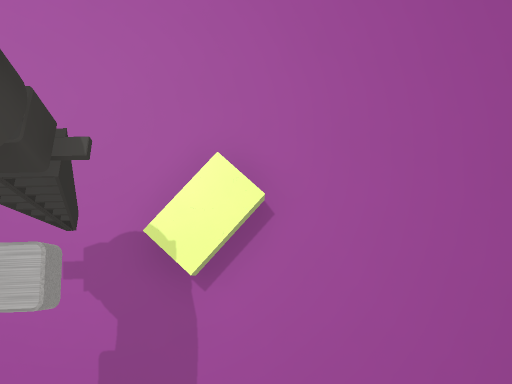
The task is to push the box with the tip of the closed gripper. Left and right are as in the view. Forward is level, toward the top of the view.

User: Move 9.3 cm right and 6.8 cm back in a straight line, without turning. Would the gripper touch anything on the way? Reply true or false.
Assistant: false
